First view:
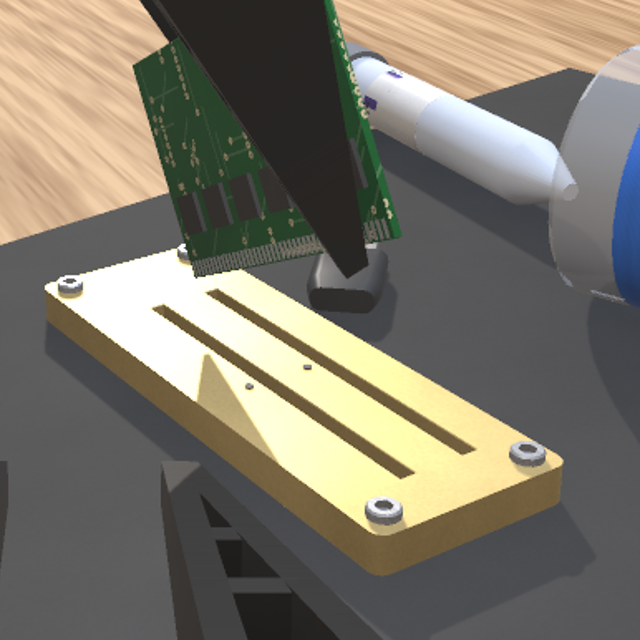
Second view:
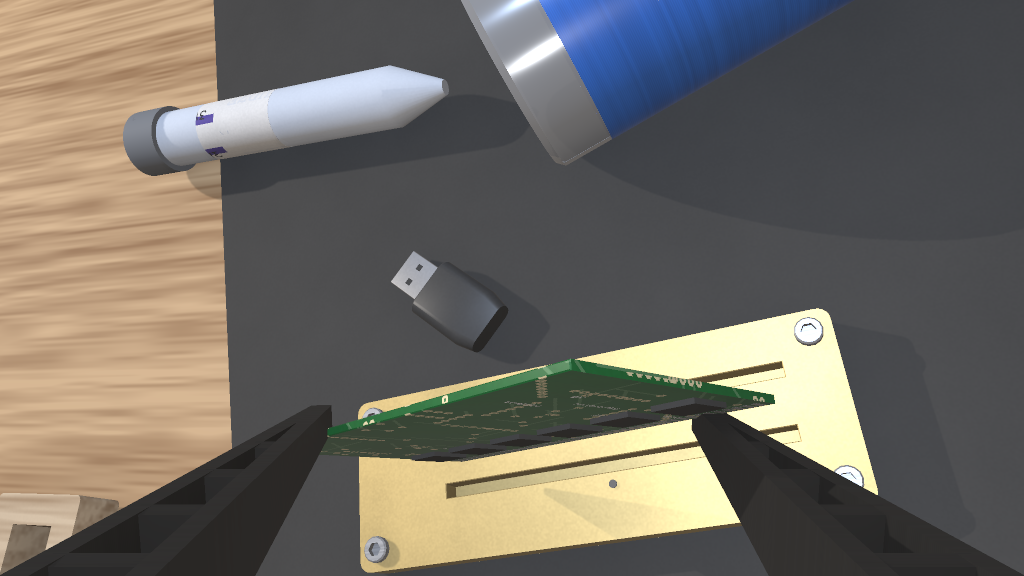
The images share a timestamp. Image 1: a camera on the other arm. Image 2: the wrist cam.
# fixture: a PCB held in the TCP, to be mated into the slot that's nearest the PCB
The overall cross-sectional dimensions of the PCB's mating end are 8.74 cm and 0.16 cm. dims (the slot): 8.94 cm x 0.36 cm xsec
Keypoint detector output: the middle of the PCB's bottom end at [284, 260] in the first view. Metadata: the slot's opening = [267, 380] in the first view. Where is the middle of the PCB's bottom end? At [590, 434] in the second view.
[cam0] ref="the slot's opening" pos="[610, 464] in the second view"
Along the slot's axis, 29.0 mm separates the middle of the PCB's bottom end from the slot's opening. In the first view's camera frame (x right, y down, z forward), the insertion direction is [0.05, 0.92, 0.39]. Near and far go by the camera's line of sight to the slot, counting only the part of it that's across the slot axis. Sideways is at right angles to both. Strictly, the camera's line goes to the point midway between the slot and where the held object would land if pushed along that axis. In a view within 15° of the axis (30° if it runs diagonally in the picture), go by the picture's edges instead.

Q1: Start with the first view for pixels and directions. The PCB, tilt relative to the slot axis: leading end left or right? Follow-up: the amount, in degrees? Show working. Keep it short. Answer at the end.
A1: Leading end at [284, 260]
20 mm back along its center line: [256, 166]
If it were straight, that would be at [285, 168]
The difference has a component of 28.7 px left
At about 5.02 px/mm, that's 28.7 / 5.02 = 5.7 mm
Its back end leans asin(5.7 / 20) = 17° that way, so its leading end points right
So: 17 deg right
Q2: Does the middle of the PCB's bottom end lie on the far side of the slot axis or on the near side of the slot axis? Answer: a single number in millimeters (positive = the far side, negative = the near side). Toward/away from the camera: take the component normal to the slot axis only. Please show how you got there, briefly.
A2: The first view: leading end at [284, 260], slot at [267, 380]
The second view: leading end at [590, 434], slot at [610, 464]
Let g be the gap along the axis, d the offset away from the first view's camera, and s the offset to the right in the first view
s ≈ 3.3 mm
In the first view it looks 24.4 mm out along the axis: 0.88 g + 0.48 d = 24.4
In the second view it looks 6.5 mm out along the axis: 0.29 g + 0.96 d + 0.03 s = 6.5
Solving: g = 28.8 mm, d = -2.0 mm
So: -2.0
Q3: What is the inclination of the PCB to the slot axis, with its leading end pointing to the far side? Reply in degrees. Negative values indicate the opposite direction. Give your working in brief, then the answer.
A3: If it were straight, the PCB would be seen about 66° from end-on
It's seen about 87° from end-on
Its back end leans 87 - 66 = 21° to the far side, so its leading end points to the near side
So: -21
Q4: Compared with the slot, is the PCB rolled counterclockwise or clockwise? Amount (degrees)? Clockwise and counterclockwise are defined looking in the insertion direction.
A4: 5 deg clockwise
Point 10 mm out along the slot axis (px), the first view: [267, 338]
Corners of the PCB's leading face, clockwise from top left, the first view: [198, 277], [204, 276], [396, 237], [388, 240]
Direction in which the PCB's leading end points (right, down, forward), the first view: [0.28, 0.96, 0.00]
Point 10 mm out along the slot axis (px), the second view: [599, 457]
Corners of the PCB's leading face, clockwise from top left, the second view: [467, 454], [763, 396], [765, 405], [467, 460]
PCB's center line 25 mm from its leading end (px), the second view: [502, 426]
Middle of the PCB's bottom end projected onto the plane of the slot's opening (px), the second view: [623, 455]
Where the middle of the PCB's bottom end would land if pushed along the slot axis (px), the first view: [283, 385]
